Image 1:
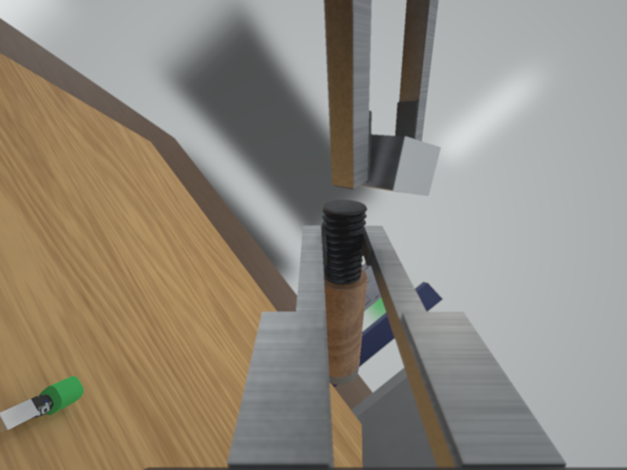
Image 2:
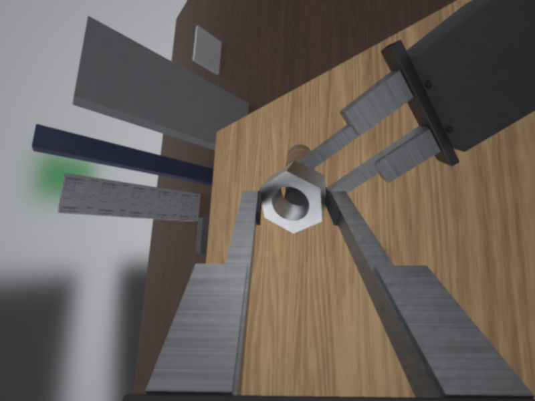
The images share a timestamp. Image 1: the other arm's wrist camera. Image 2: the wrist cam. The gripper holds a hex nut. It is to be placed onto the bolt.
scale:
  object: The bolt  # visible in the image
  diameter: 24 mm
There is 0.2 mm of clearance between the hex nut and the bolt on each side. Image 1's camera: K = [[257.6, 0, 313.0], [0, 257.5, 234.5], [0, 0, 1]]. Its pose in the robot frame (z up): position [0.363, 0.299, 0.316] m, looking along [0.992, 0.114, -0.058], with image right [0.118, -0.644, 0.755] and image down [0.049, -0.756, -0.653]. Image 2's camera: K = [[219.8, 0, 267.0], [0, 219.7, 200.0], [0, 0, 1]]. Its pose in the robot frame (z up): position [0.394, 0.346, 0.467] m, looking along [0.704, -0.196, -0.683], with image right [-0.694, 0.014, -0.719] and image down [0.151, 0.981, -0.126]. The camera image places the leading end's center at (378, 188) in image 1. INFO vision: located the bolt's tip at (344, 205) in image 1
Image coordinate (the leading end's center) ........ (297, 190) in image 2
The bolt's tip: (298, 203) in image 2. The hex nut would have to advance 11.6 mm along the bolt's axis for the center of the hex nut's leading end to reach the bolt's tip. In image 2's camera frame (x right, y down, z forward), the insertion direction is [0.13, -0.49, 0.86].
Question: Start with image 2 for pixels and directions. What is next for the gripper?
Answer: Tilt the hex nut's back end 13° right, pivoting on its leading end. Shift the hex nut 0.9 mm right and 17.4 mm away from the camera. Then push it straight on.
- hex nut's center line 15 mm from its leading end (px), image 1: (385, 155)
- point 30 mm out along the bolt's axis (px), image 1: (347, 145)
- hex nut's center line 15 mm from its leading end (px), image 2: (292, 200)
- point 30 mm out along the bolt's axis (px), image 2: (298, 226)
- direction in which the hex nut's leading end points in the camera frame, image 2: [0.35, -0.46, 0.82]
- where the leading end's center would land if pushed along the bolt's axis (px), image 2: (297, 183)
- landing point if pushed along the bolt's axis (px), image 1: (376, 211)
